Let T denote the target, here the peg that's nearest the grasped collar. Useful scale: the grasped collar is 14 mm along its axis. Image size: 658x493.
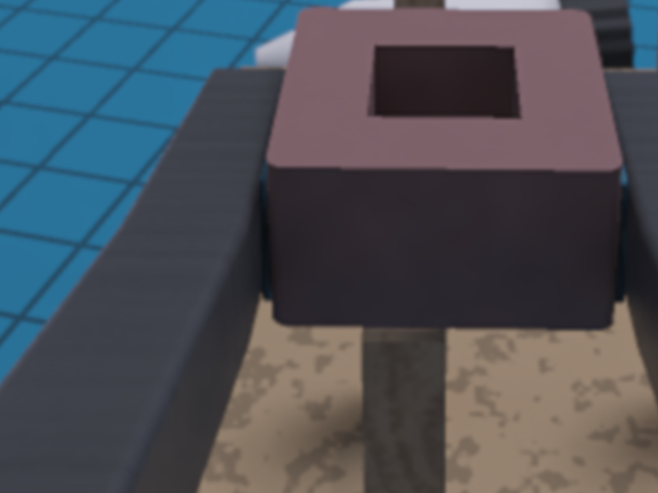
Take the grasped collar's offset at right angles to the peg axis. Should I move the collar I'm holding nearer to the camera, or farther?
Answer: I should move it farther.
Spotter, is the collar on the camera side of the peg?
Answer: Yes
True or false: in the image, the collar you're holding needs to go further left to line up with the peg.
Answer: True
